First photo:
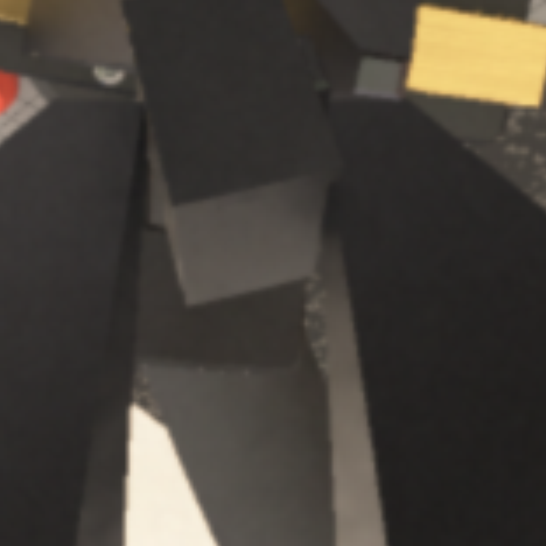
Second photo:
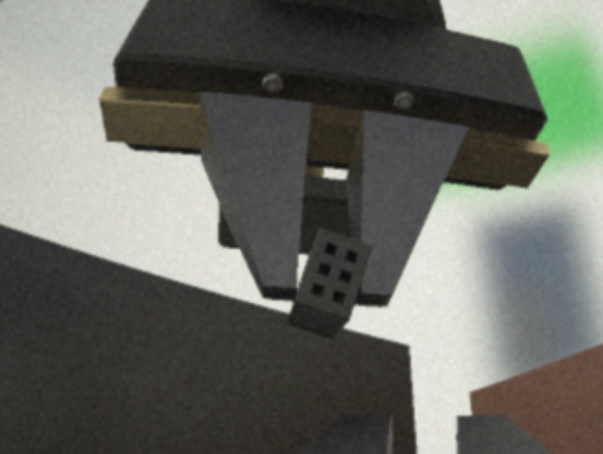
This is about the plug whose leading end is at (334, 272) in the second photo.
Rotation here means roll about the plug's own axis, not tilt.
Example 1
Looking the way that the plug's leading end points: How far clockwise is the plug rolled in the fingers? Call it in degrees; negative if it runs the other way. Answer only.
-15

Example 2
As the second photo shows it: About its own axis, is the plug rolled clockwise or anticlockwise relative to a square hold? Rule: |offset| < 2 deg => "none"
clockwise

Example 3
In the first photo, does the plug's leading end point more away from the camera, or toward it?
away

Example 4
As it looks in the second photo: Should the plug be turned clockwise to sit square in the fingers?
no

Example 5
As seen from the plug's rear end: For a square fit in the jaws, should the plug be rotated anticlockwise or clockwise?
clockwise
